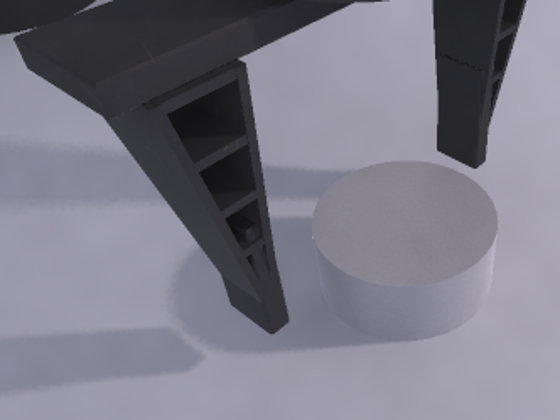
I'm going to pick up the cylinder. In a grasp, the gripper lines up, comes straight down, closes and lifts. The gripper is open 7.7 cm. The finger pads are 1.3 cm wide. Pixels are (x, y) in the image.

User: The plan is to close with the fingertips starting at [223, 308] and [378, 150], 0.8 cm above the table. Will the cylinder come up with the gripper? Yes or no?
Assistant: No
